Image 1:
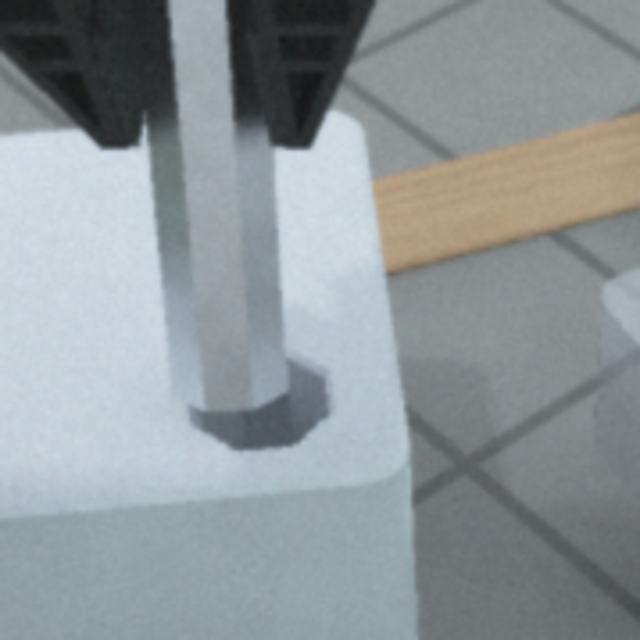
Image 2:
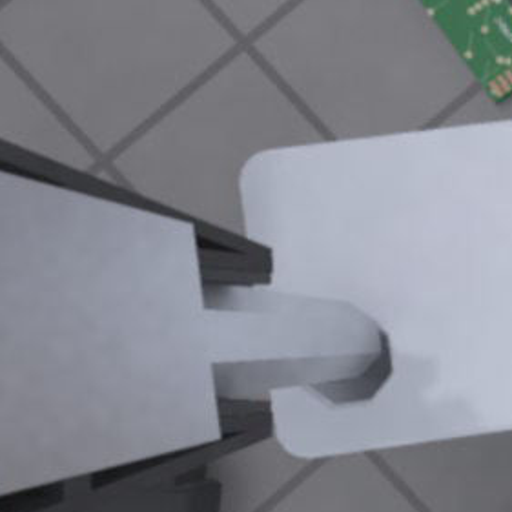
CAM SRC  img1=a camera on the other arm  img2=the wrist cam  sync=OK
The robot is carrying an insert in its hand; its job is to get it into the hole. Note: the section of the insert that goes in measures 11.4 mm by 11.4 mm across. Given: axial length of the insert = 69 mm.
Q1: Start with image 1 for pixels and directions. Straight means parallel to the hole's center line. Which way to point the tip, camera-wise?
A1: Away from the camera.

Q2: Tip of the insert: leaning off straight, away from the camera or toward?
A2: Toward

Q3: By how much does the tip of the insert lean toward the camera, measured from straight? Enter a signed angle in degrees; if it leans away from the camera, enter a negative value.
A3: 15.1°

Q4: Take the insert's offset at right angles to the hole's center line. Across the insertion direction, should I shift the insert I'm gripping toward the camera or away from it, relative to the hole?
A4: I should shift it toward the camera.

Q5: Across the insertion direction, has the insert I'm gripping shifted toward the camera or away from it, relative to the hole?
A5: It has shifted away from the camera.

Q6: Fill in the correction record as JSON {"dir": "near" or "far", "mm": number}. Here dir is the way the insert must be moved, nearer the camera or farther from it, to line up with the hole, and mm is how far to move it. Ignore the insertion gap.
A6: {"dir": "near", "mm": 1}

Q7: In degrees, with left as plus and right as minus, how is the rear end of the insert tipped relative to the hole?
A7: -3.1°

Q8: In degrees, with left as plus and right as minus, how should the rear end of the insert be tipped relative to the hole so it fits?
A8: +3.1°

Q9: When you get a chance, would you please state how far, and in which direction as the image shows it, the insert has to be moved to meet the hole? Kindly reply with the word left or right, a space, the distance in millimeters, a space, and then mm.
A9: right 3 mm
